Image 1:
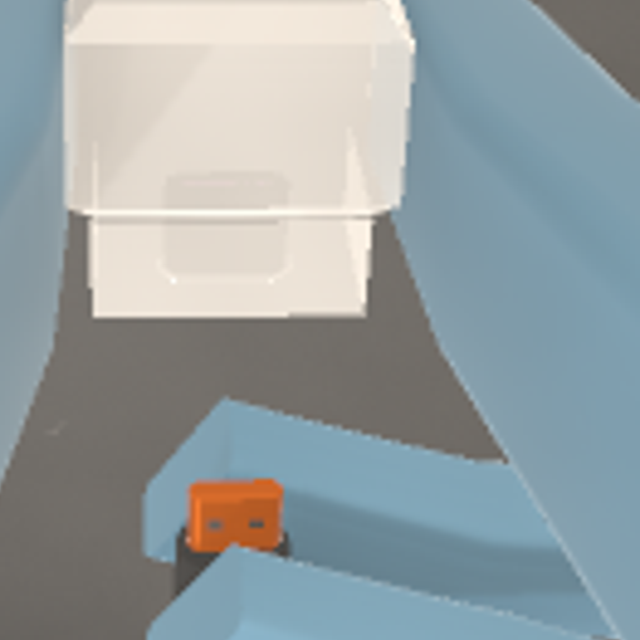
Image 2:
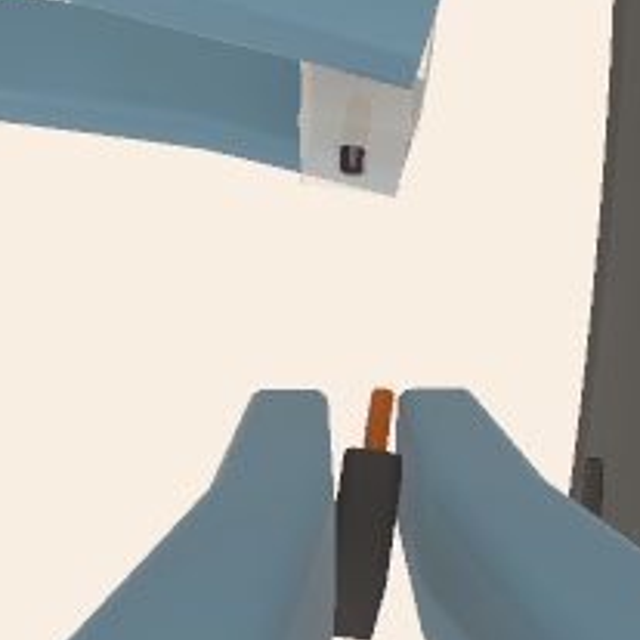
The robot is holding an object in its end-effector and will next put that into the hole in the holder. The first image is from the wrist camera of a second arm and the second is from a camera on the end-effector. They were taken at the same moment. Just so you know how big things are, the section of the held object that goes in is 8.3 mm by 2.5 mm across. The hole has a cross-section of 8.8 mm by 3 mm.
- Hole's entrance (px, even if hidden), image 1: (224, 264)
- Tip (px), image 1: (236, 487)
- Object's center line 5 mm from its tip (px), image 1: (234, 527)
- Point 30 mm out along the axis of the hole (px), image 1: (213, 552)
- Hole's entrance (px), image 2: (351, 160)
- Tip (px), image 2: (381, 395)
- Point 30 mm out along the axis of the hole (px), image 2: (314, 393)
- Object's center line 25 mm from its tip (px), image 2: (349, 616)
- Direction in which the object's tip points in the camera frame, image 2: [0.15, -0.94, 0.29]
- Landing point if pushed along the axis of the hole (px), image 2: (413, 161)
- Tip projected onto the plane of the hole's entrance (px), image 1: (249, 207)
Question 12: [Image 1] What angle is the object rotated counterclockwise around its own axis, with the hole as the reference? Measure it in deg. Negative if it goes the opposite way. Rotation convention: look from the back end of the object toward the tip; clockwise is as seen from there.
-0.4
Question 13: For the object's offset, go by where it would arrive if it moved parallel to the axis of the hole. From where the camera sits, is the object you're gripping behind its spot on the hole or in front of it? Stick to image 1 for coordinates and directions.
Behind
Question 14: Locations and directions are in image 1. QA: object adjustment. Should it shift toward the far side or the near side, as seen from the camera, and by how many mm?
Near side, 8 mm
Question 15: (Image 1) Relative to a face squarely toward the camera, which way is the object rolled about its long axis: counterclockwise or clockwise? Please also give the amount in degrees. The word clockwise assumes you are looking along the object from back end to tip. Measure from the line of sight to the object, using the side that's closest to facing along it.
Clockwise, 5.0°
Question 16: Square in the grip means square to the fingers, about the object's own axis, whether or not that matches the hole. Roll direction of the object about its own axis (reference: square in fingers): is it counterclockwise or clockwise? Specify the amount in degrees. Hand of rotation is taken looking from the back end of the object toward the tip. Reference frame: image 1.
Counterclockwise, 0.3°
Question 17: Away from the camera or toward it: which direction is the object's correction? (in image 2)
Away from the camera.
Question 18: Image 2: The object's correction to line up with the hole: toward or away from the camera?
Away
